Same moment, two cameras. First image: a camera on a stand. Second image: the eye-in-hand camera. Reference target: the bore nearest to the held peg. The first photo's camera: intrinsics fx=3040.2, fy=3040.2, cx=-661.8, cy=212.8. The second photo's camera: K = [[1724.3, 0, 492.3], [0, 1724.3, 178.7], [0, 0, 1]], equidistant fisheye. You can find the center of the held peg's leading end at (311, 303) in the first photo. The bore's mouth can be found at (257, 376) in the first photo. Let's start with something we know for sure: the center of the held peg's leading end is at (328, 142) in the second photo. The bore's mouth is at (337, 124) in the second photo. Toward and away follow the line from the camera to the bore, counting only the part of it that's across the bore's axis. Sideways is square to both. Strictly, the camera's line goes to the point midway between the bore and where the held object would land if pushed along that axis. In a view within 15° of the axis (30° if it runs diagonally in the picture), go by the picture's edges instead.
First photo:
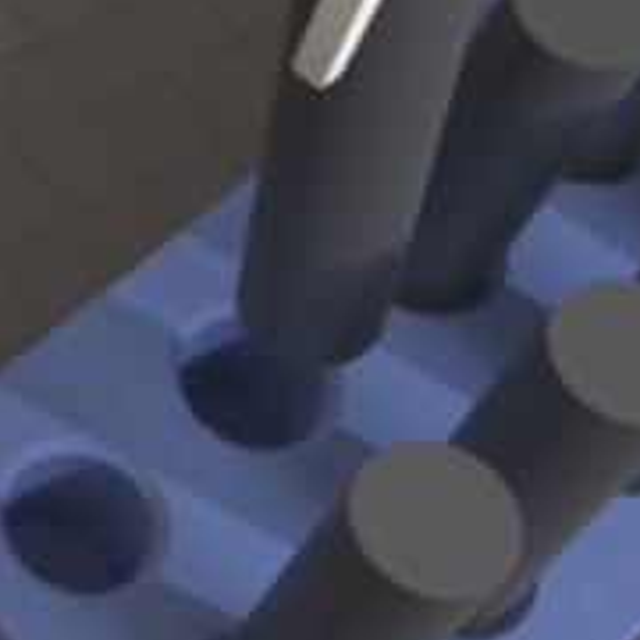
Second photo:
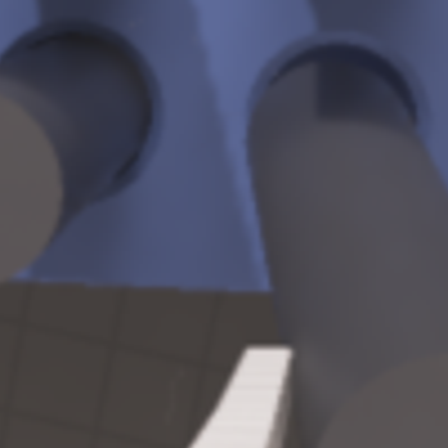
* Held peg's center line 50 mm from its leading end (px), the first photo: (352, 128)
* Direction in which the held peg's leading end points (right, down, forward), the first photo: [0.15, 0.52, 0.84]
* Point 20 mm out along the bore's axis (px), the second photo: (334, 142)
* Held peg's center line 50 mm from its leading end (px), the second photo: (373, 269)
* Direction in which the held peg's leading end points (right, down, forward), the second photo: [-0.19, -0.30, 0.94]
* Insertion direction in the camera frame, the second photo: [-0.07, -0.15, 0.99]
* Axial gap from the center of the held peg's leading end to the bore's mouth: 24.8 mm
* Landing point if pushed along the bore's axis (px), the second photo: (332, 120)
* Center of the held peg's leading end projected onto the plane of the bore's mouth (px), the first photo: (263, 376)
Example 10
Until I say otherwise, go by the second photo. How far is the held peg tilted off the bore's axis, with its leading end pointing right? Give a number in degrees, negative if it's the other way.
-7
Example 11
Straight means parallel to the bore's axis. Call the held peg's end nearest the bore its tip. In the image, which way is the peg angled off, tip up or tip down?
Tip up
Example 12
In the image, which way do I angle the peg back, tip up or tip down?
Tip down
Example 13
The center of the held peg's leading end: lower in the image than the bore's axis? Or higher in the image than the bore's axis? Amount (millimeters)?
Higher, 0.6 mm
